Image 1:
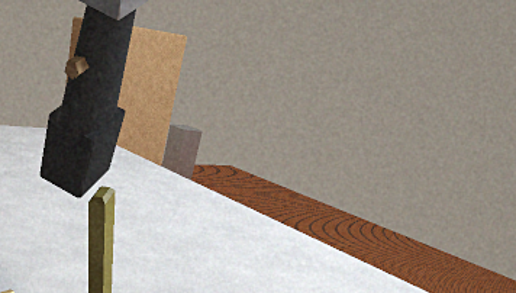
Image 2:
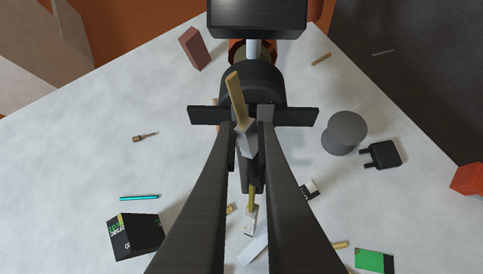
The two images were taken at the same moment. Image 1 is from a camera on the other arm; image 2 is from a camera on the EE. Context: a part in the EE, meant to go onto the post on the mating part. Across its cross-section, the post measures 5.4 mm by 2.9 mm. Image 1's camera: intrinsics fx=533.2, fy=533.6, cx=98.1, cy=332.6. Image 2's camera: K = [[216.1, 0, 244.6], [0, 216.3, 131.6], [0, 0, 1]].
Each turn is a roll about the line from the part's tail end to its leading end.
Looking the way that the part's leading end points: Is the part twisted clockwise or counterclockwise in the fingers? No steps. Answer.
Clockwise
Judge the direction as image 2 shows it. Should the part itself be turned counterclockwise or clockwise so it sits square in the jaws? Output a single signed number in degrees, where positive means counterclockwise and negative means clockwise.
31
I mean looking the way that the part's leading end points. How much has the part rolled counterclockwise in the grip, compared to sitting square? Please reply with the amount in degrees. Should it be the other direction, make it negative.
-31
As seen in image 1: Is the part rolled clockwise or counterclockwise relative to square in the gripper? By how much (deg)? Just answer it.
Clockwise, 31°
